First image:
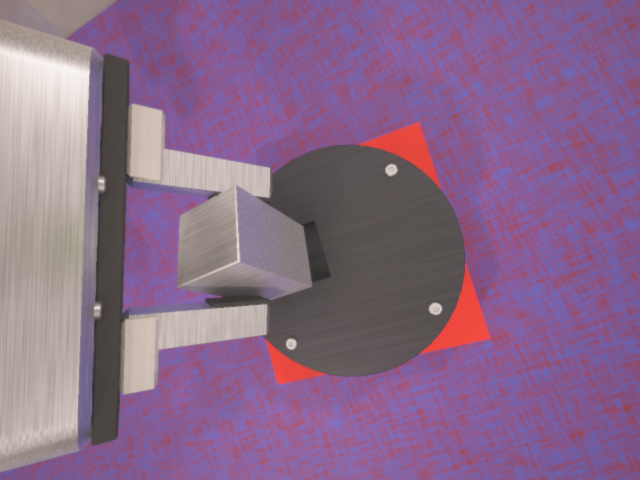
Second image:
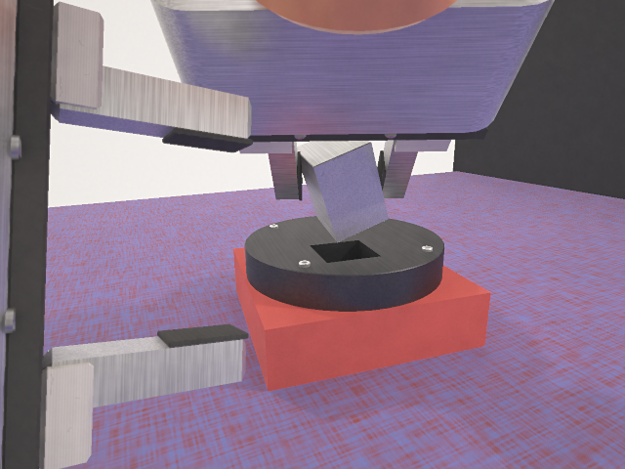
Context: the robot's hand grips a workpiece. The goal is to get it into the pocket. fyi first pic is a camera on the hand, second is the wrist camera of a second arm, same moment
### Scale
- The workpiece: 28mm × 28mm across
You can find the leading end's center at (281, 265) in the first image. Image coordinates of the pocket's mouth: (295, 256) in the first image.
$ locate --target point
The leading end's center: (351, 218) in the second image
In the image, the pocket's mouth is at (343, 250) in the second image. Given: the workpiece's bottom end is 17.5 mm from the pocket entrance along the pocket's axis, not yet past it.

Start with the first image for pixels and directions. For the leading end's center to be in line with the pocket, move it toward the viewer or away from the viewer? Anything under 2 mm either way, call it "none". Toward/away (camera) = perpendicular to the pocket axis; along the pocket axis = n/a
none
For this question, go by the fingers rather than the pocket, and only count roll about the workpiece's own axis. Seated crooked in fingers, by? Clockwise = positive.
-21°
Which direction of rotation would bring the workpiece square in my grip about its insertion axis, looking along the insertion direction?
Clockwise
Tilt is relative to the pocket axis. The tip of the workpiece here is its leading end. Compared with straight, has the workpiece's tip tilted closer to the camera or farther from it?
Closer to the camera.
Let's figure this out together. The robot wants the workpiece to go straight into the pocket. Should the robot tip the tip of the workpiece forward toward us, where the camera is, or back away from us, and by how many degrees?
Back away from us, 17 degrees.
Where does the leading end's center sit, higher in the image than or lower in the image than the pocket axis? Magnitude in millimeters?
lower, 4 mm
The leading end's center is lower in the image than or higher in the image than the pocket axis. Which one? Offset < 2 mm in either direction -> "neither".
lower
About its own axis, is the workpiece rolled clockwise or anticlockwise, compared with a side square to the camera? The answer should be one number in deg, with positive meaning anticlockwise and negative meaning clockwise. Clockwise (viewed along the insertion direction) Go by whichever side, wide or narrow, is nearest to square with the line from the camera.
+35
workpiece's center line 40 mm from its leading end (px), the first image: (209, 237)
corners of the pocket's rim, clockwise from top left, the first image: (262, 237), (314, 220), (331, 276), (277, 292)
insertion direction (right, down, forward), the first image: [0.22, 0.02, 0.98]
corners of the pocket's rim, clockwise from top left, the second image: (309, 245), (358, 240), (381, 256), (326, 263)
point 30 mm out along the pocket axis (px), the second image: (344, 194)
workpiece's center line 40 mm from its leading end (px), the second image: (331, 148)
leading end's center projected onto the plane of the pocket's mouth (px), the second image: (351, 251)
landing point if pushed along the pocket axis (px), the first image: (293, 263)
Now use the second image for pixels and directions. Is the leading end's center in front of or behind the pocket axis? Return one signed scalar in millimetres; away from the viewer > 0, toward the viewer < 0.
-1
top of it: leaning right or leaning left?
left
